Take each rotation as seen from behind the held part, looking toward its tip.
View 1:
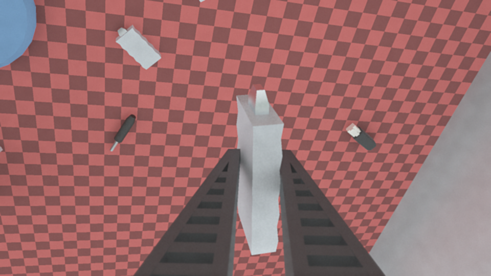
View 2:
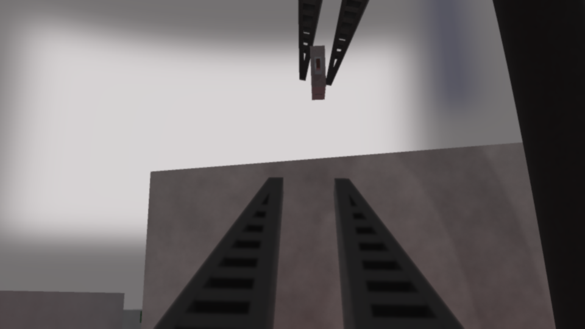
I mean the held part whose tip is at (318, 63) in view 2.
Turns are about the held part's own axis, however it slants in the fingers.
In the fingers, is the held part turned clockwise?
yes
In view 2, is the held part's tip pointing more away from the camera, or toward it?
toward
